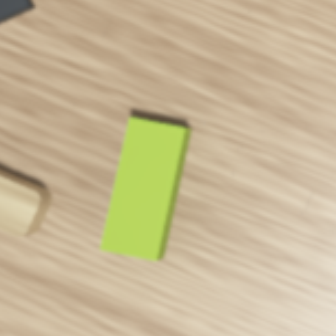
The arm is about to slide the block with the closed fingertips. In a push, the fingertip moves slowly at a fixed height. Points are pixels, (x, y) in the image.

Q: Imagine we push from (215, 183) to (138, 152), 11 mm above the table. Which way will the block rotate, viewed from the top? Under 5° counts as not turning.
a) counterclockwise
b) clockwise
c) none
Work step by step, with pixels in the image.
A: In the image, it goes mostly left.
The center of mass is at (146, 188).
The push's line passes above the center of mass.
Pushing left, above the center of mass, turns it counterclockwise.
Answer: a
